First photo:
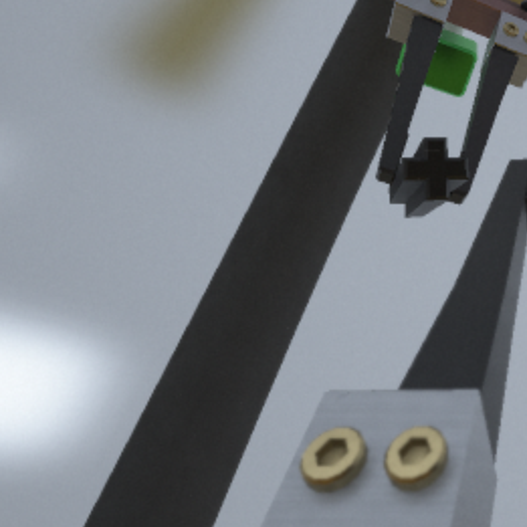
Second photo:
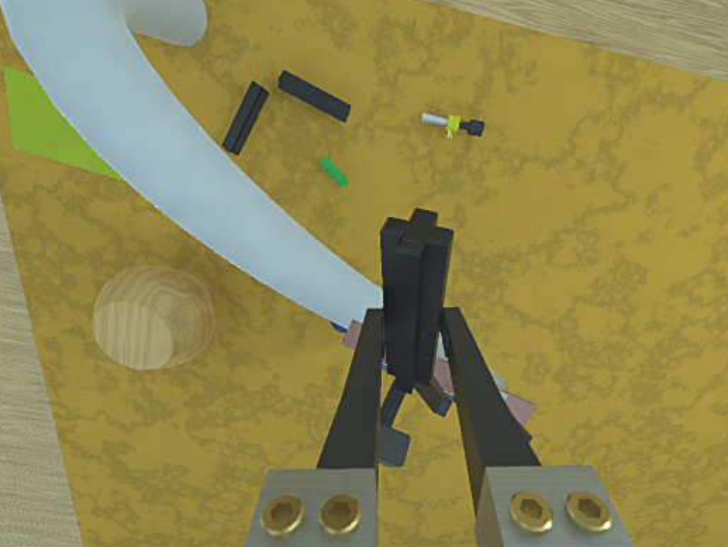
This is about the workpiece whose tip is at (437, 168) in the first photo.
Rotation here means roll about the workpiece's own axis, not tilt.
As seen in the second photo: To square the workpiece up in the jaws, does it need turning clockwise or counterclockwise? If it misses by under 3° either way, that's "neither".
counterclockwise
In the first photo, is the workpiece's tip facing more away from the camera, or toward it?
toward
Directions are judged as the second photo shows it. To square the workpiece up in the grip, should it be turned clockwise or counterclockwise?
counterclockwise
